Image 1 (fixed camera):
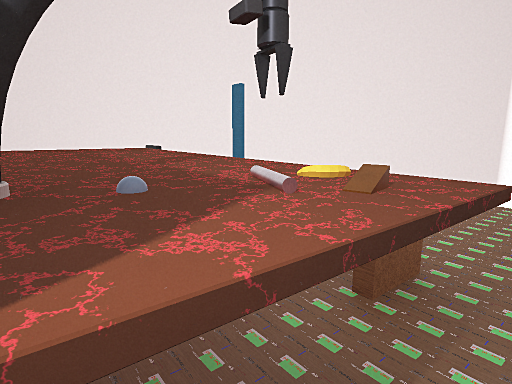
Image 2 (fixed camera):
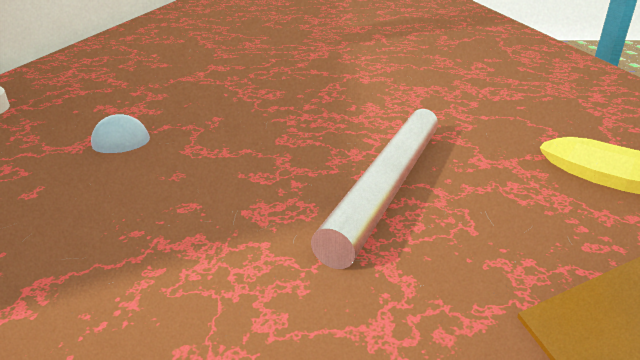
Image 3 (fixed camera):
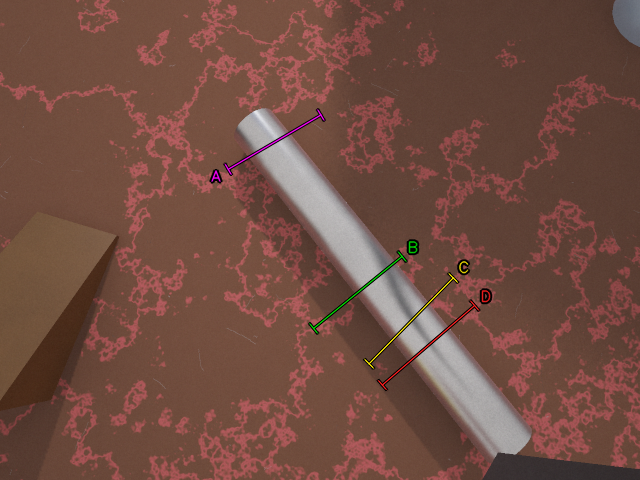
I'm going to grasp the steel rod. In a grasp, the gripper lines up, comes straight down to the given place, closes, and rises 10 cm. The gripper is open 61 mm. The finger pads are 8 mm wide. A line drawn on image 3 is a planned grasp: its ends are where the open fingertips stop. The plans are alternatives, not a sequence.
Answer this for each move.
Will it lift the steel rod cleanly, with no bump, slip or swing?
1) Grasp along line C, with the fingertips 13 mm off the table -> No
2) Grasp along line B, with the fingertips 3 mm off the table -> Yes
